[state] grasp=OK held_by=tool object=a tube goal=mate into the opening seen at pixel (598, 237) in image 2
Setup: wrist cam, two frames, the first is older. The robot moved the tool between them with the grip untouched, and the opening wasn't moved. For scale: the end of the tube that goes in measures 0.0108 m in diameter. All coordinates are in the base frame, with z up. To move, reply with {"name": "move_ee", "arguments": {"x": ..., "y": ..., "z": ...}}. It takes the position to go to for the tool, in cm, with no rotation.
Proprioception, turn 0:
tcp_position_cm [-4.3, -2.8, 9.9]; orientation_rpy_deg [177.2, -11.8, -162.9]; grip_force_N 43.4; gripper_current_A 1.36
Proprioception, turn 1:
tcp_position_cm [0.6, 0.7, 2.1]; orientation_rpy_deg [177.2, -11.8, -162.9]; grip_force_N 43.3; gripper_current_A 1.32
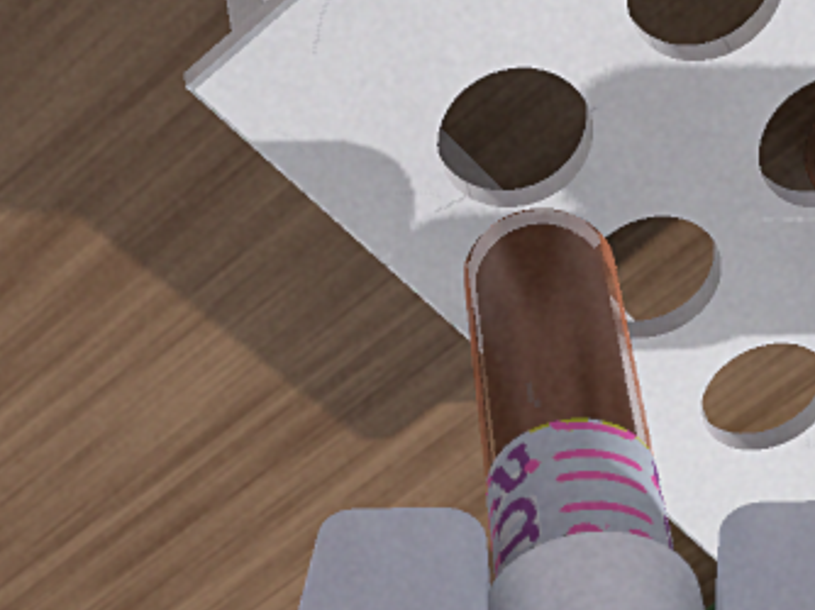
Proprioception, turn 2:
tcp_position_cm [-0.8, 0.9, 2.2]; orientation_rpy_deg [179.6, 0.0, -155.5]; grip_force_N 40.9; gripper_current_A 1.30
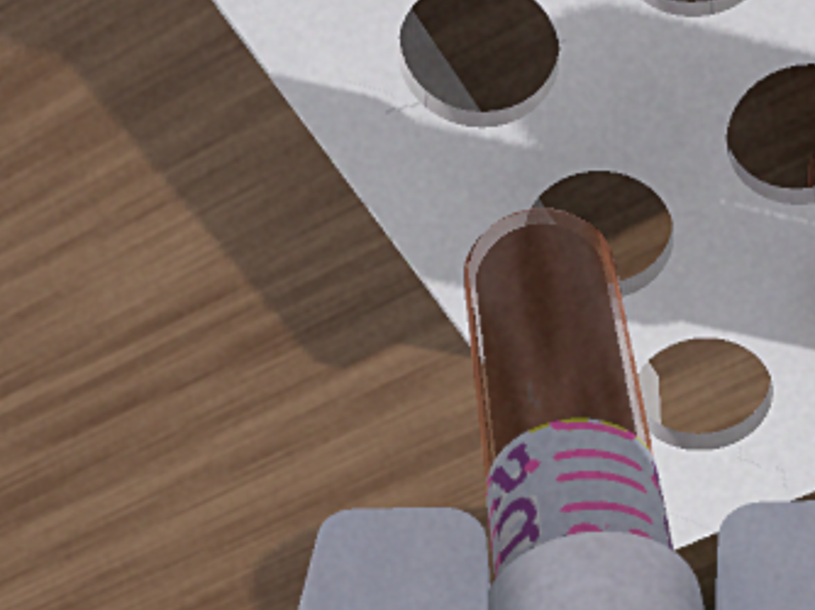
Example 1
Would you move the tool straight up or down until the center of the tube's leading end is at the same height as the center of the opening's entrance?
{"name": "move_ee", "arguments": {"x": -0.8, "y": 0.9, "z": 1.3}}
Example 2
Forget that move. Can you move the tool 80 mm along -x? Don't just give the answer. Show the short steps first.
Now at [-0.8, 0.9, 2.2]
Move by [-8.0, 0.0, 0.0]
x: -0.8 - 8.0 = -8.8
y: 0.9 + 0.0 = 0.9
z: 2.2 + 0.0 = 2.2
Answer: {"name": "move_ee", "arguments": {"x": -8.8, "y": 0.9, "z": 2.2}}
